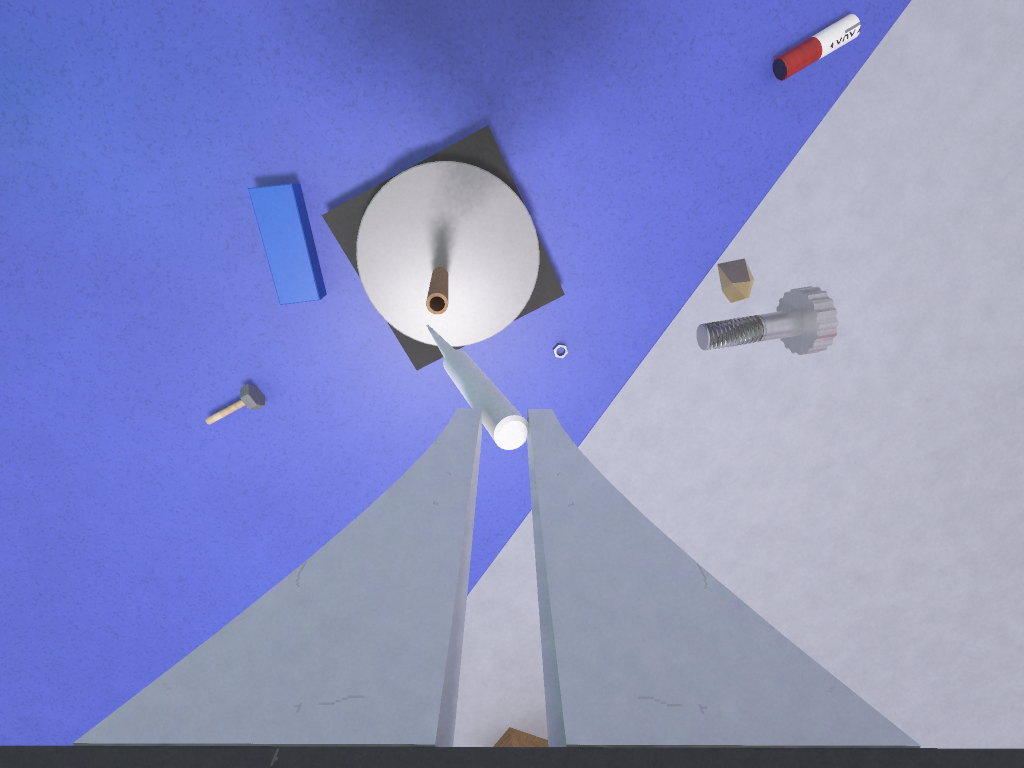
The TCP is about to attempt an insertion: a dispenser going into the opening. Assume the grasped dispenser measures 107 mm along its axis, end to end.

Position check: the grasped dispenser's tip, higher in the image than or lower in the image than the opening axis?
Lower
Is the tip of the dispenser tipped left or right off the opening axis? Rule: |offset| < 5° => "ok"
Left
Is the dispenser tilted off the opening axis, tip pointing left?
Yes
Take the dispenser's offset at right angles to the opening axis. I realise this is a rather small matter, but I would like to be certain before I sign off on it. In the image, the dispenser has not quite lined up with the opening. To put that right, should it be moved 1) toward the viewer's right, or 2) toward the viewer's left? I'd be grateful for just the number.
1
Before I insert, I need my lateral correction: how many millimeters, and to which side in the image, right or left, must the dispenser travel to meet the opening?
3.8 mm, right
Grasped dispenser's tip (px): [427, 325]
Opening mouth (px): [437, 303]
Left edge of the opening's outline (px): [429, 304]
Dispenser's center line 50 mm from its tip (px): [455, 361]
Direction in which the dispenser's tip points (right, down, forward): [-0.34, -0.33, 0.88]
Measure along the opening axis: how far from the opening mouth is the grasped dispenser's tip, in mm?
Can't tell exactly from nearly end-on: probably 8 to 33 mm. A side view would help.
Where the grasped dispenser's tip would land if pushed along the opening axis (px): [429, 314]
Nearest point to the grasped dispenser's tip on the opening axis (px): [436, 314]
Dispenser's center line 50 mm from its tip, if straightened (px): [421, 363]
